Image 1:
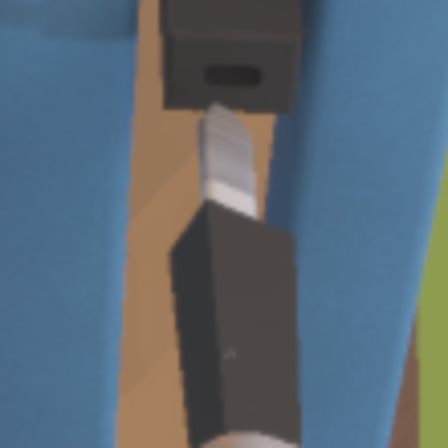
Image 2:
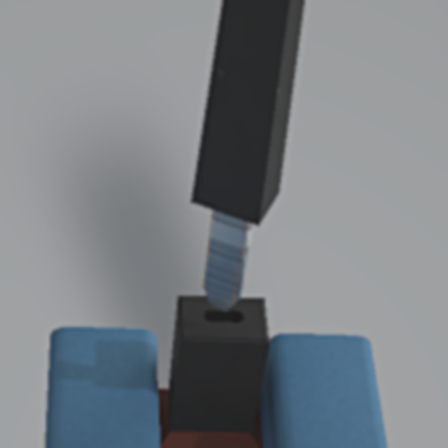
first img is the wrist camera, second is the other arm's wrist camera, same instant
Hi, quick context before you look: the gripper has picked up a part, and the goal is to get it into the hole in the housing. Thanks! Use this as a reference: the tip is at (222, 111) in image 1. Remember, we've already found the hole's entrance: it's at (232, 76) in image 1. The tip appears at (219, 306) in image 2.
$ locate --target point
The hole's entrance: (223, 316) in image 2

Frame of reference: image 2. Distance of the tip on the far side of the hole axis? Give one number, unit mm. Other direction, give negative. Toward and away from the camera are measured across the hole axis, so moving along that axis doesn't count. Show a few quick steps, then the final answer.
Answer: Image 2: tip at (219, 306), hole at (223, 316)
Image 1: tip at (222, 111), hole at (232, 76)
Let g be the gap along the axis, d the offset away from image 2's camera, and s the offset to the right in image 2
s ≈ -0.5 mm
In image 2 it looks 0.8 mm out along the axis: 0.71 g + 0.7 d = 0.8
In image 1 it looks 2.2 mm out along the axis: 0.59 g - 0.77 d + 0.24 s = 2.2
Solving: g = 2.3 mm, d = -1.2 mm
So: -1.2
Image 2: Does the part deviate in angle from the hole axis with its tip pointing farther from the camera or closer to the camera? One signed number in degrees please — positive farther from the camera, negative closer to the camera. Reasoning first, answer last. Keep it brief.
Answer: Tip at (219, 306)
30 mm back along its center line: (260, 23)
If it were straight, that would be at (260, 23)
The difference has a component of 0.0 px closer to the camera
At about 7.26 px/mm, that's 0.0 / 7.26 = 0.0 mm
Its tail end leans asin(0.0 / 30) = 0° that way
So: 0
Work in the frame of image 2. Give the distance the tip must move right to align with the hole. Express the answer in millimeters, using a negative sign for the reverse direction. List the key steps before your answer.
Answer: Tip at (219, 306), hole at (223, 316)
Gap along the axis ≈ 2.4 mm
Pushed straight in, it lands at (217, 323)
Its miss has a component of 5.2 px left
Scale that way ≈ 10.11 px/mm
Offset = 5.2 / 10.11 = 0.5 mm
So: 0.5
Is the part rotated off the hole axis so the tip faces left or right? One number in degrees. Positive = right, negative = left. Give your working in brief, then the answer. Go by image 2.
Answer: Tip at (219, 306)
30 mm back along its center line: (260, 23)
If it were straight, that would be at (260, 23)
The difference has a component of 0.0 px right
At about 13.16 px/mm, that's 0.0 / 13.16 = 0.0 mm
Its tail end leans asin(0.0 / 30) = 0° that way
So: 0
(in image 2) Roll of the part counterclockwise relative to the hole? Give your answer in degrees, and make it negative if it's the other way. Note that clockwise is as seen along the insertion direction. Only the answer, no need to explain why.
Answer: -26
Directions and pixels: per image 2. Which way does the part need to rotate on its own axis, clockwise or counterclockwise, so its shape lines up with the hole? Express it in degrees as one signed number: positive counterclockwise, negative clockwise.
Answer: 26
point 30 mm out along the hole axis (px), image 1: (255, 390)
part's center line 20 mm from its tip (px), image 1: (236, 316)
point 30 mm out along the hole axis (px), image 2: (264, 43)
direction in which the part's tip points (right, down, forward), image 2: [-0.08, 0.60, 0.80]
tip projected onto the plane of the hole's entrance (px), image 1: (220, 89)
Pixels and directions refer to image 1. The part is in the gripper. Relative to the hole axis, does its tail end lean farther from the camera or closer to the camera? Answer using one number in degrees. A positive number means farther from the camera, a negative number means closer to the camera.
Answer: 0
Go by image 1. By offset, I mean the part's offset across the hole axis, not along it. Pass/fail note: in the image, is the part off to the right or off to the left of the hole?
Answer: Off to the left
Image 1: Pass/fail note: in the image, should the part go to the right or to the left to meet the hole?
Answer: To the right
